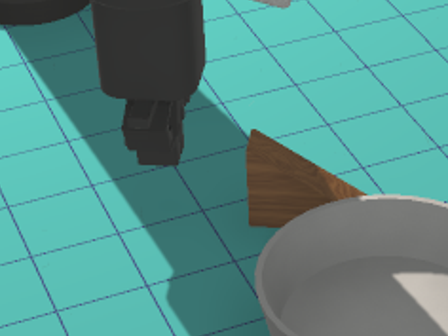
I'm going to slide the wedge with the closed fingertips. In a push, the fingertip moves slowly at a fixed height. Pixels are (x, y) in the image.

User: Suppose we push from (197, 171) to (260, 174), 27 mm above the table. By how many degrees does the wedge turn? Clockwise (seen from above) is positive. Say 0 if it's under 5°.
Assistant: 0
